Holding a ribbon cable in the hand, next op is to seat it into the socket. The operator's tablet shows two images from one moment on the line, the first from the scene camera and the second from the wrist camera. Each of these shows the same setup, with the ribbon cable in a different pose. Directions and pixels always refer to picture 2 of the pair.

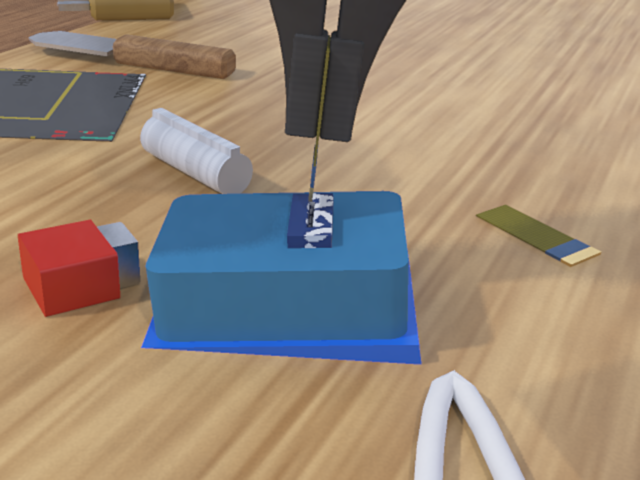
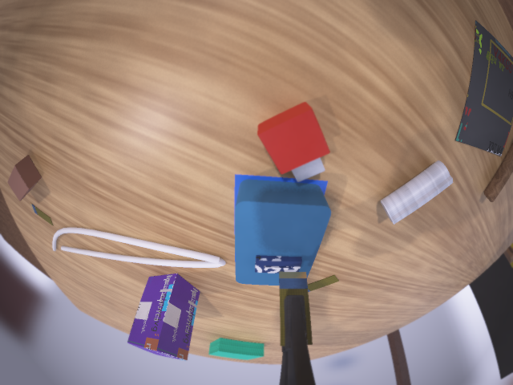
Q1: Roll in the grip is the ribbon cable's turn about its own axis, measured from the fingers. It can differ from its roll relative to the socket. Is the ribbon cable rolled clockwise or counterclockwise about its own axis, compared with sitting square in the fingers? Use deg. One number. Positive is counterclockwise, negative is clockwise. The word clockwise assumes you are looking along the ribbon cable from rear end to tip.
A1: 0
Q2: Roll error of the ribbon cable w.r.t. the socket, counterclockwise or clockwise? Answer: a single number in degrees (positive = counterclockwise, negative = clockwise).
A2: 0
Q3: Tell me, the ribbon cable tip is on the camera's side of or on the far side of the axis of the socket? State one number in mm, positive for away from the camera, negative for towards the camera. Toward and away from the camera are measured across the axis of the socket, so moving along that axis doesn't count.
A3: 1.5
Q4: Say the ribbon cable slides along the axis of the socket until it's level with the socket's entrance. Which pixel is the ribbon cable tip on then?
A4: [292, 267]

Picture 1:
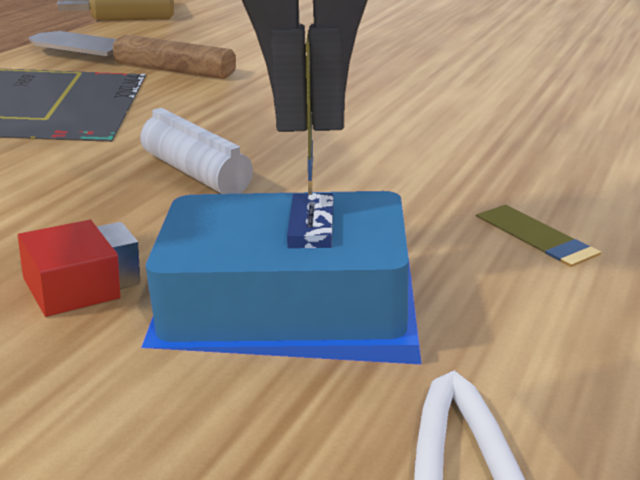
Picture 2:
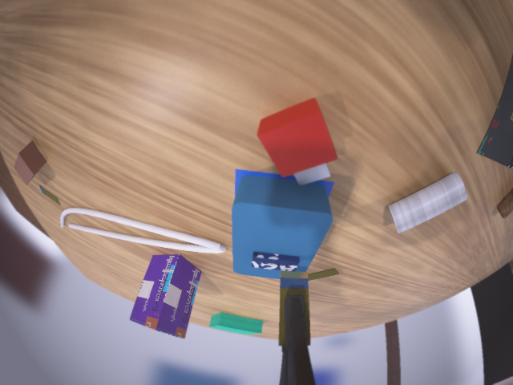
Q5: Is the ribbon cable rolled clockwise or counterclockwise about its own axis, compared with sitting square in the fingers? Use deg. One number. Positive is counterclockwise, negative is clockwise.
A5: 0
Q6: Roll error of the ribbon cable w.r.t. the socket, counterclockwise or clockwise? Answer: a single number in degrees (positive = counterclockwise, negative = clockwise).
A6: 1
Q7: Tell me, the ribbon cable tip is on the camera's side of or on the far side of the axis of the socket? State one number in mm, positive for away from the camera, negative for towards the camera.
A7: 1.4
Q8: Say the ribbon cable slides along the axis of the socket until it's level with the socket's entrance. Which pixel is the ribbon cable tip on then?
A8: [293, 266]

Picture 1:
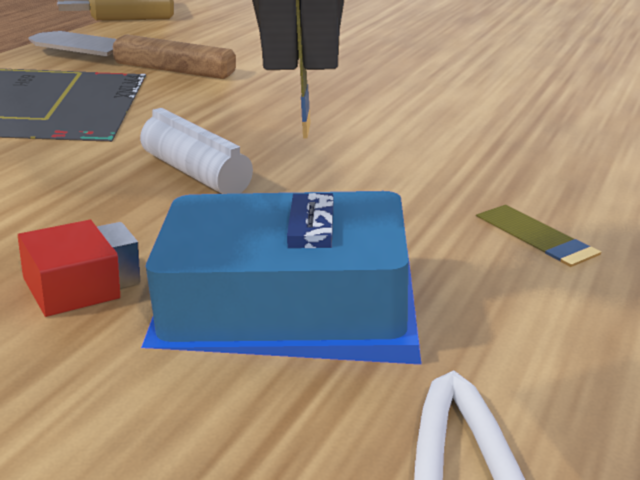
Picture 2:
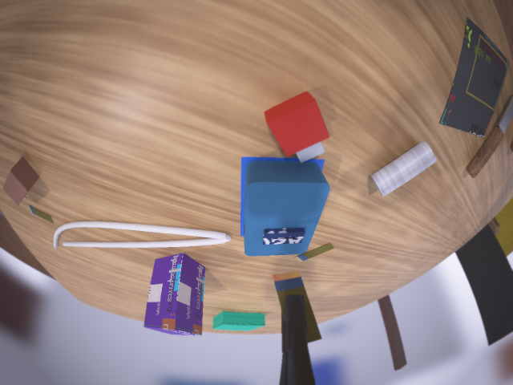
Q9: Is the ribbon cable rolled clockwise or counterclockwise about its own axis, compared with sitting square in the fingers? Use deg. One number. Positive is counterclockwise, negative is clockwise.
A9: 0
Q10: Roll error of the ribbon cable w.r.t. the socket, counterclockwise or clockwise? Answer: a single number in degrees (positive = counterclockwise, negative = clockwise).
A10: 0
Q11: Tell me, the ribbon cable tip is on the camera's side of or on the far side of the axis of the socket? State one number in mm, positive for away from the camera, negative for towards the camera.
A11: -0.6
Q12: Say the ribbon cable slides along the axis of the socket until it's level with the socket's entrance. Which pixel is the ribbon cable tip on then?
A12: [279, 238]

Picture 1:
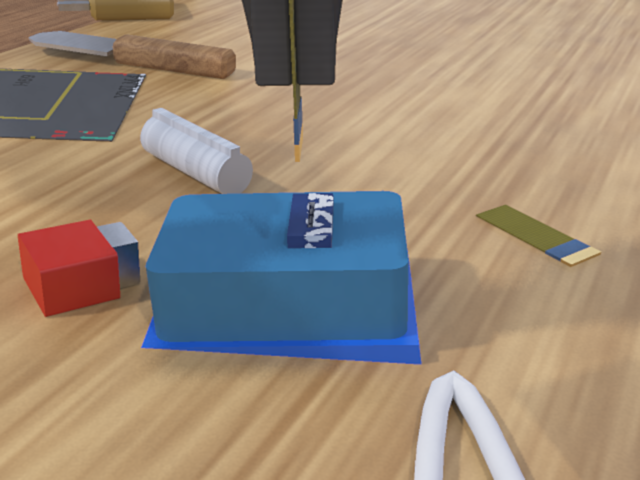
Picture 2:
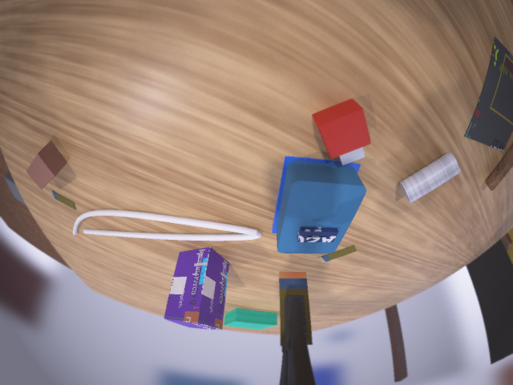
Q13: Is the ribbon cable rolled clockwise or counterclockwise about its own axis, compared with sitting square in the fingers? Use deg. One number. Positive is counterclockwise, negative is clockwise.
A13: 0
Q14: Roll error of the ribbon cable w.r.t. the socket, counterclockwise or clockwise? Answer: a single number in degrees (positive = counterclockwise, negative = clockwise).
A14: 0
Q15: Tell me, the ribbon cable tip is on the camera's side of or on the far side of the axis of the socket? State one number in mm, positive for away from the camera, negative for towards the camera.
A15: -6.9
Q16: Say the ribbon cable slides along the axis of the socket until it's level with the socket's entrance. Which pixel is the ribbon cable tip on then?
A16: [289, 235]

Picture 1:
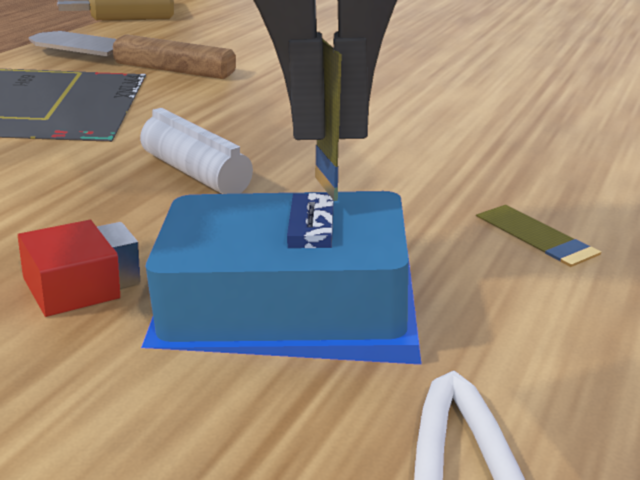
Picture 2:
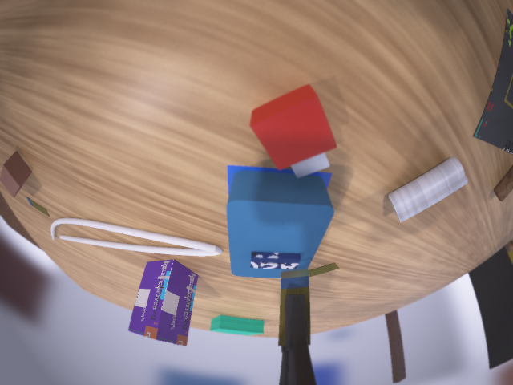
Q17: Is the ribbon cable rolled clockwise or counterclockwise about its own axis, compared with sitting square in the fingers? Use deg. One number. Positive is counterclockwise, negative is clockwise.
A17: 22
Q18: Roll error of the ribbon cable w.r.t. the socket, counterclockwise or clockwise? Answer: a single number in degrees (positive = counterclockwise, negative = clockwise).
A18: 22
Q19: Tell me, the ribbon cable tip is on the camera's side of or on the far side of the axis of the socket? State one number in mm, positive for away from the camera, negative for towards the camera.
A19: 5.7
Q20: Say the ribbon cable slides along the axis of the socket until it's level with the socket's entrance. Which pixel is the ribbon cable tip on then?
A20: [294, 267]

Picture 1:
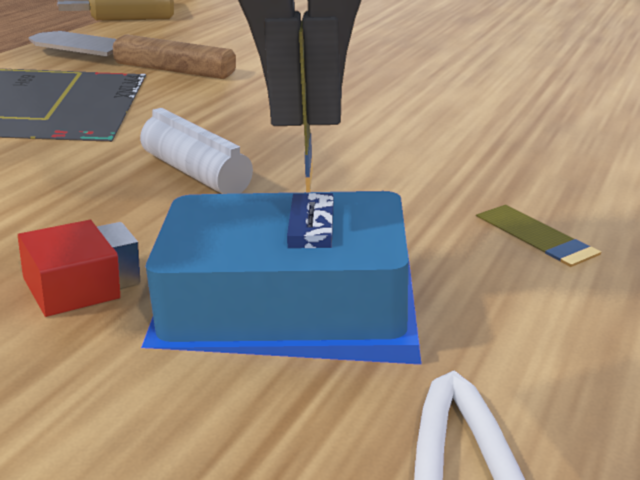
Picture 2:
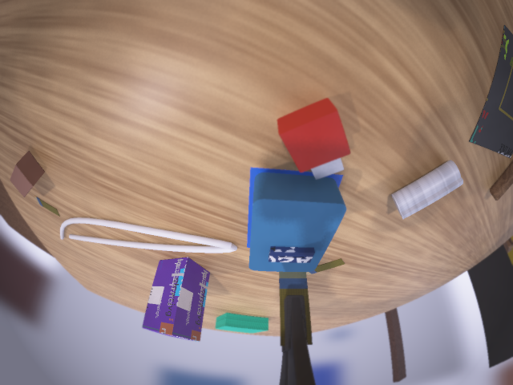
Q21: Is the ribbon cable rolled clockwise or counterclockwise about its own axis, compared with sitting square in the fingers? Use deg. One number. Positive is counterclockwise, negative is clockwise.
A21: 0
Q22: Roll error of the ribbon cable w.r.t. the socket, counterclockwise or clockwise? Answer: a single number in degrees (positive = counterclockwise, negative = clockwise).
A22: 0
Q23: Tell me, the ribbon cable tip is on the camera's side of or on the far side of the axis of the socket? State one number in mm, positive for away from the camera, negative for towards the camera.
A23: 0.0
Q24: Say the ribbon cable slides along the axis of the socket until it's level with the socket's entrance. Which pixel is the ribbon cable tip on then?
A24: [291, 257]
